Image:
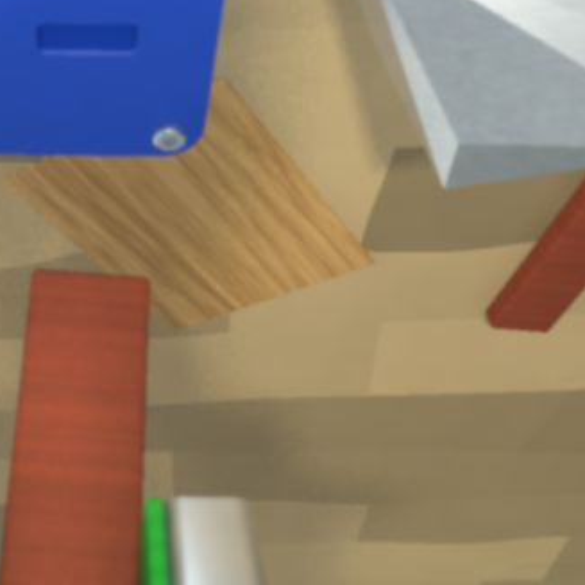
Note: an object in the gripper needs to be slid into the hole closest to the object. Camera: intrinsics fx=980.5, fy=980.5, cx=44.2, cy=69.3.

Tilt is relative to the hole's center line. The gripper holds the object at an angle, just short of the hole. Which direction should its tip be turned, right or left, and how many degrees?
Left, 4 degrees
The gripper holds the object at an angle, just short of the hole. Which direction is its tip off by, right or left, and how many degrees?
Right, 4 degrees
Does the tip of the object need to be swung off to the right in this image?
No.
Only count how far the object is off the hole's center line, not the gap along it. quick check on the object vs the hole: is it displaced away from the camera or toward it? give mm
away from the camera, 5.1 mm
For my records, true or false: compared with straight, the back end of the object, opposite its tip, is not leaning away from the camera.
False
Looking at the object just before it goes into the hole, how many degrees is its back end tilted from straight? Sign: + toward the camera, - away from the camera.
-10°
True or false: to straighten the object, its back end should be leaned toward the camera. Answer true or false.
true
